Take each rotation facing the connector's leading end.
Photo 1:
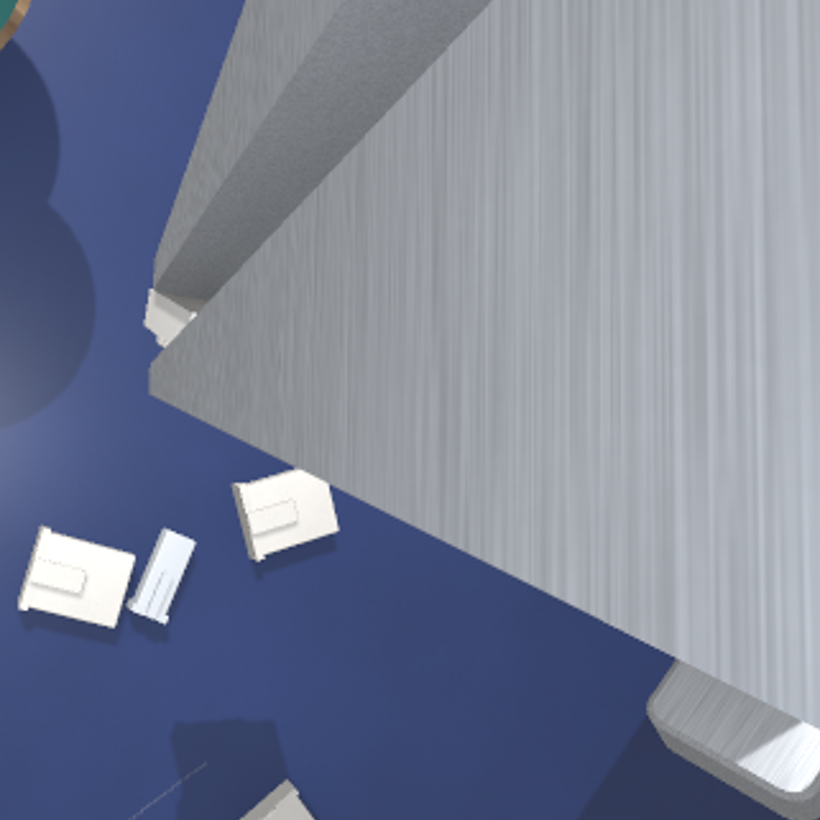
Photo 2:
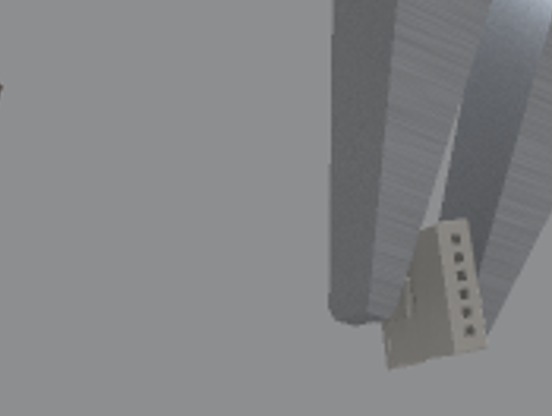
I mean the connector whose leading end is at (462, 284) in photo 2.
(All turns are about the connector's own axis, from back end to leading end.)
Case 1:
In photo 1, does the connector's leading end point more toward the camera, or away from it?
Away

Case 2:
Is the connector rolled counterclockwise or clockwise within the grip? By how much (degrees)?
Counterclockwise, 24.2°
